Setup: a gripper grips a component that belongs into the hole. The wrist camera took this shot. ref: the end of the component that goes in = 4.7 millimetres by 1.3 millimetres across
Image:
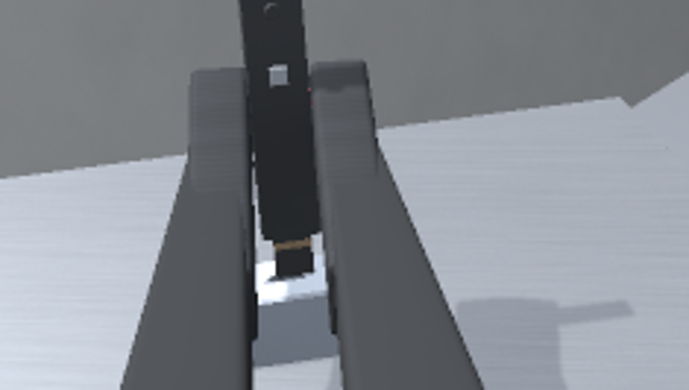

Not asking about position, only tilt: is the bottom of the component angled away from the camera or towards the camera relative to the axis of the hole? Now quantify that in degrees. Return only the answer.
Towards, 0.8°
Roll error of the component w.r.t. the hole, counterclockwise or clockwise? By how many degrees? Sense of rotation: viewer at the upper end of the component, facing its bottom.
Can't tell exactly from this view: probably between 14.0° clockwise and 22.0° counterclockwise. A closer look or another angle would help.
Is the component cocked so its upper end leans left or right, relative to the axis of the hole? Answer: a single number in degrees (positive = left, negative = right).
0.1
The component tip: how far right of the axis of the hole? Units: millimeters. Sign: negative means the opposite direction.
1.3
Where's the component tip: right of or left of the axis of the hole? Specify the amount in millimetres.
Right, 1.3 mm
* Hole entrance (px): (284, 277)
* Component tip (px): (295, 273)
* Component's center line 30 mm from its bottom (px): (273, 38)
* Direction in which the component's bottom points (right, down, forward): [0.09, 0.97, 0.21]
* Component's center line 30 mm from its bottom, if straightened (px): (273, 39)
